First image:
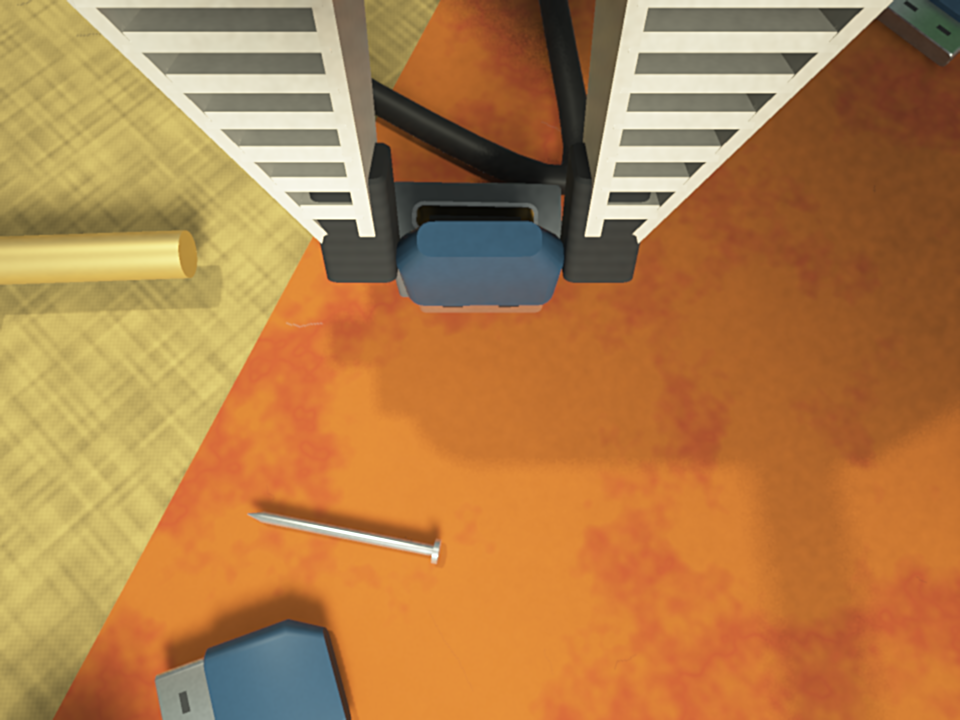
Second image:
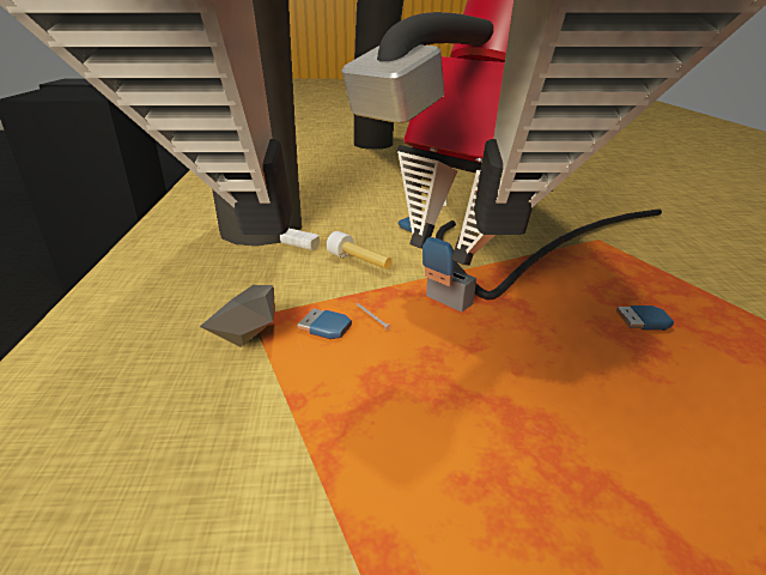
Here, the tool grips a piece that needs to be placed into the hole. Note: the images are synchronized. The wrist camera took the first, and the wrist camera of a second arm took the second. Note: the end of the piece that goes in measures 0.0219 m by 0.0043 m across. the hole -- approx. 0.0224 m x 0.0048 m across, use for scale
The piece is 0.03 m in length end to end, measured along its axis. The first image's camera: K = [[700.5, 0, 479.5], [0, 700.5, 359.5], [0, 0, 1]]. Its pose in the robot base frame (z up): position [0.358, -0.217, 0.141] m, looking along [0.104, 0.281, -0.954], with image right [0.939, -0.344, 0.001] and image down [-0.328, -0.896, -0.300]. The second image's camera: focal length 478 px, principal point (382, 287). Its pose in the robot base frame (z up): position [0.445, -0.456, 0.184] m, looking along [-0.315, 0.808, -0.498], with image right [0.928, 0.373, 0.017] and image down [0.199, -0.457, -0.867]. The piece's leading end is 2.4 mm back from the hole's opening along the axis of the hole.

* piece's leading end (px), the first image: (480, 301)
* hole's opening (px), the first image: (475, 217)
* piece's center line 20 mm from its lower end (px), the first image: (480, 264)
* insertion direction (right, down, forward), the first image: [0.00, 0.30, 0.95]
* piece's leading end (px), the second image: (438, 280)
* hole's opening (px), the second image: (451, 273)
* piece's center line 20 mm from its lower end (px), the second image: (438, 255)
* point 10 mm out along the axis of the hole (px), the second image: (453, 261)
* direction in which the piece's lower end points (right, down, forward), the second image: [0.06, 0.83, 0.56]
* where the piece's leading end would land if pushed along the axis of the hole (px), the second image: (438, 283)
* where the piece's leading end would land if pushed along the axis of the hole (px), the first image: (480, 306)
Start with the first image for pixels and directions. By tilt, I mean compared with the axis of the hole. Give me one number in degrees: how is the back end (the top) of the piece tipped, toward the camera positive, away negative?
+6°
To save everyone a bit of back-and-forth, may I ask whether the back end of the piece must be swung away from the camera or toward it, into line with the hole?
Away
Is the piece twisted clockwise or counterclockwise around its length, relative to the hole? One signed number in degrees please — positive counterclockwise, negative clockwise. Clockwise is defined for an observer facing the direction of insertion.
1
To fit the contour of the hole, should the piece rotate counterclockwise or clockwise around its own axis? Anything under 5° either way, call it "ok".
ok
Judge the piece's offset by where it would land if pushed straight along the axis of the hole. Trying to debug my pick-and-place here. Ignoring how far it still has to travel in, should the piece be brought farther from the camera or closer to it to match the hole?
Farther
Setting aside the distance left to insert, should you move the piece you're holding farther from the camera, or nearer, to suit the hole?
Farther
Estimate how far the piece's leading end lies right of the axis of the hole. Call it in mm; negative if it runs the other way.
1
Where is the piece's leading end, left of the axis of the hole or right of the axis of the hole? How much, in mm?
1 mm right
